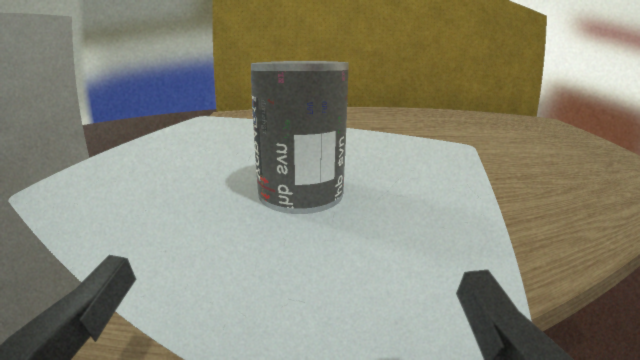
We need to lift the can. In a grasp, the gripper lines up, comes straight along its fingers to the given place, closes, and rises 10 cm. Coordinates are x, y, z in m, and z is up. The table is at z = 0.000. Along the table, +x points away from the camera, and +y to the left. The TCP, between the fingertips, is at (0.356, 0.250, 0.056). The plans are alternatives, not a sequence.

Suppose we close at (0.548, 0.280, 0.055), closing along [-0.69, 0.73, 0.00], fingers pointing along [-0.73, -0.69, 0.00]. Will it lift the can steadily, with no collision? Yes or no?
No

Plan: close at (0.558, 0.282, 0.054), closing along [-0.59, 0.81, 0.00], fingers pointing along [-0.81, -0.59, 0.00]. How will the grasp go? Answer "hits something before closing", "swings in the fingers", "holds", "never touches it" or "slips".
never touches it
